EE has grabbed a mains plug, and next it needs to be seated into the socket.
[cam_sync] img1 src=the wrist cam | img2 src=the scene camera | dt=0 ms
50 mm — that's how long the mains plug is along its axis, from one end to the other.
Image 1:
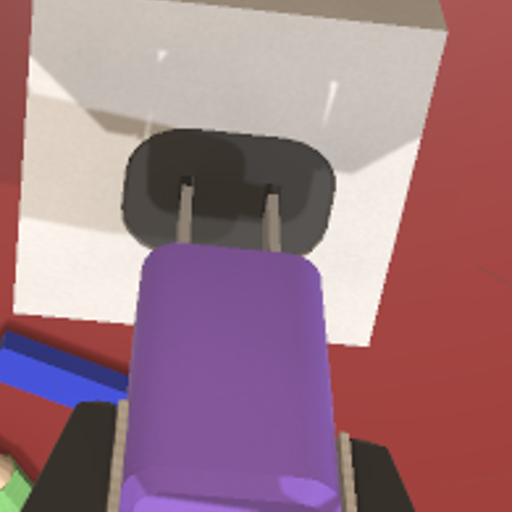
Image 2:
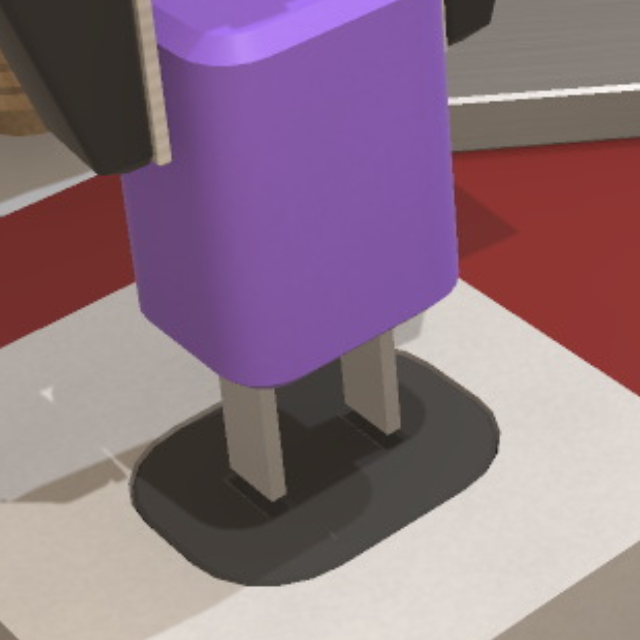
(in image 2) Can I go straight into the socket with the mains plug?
Yes. It's lined up and straight, so guide it straight in.
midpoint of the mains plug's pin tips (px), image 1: (227, 204)
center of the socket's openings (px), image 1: (227, 199)
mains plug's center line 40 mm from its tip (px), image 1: (225, 462)
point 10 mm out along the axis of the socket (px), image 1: (227, 251)
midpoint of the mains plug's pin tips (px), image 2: (316, 450)
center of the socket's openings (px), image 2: (316, 457)
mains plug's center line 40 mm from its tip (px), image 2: (276, 64)
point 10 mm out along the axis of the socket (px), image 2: (306, 368)
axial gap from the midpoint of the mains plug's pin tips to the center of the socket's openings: 0.9 mm
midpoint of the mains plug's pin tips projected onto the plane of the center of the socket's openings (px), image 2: (317, 458)
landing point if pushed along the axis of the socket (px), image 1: (227, 199)
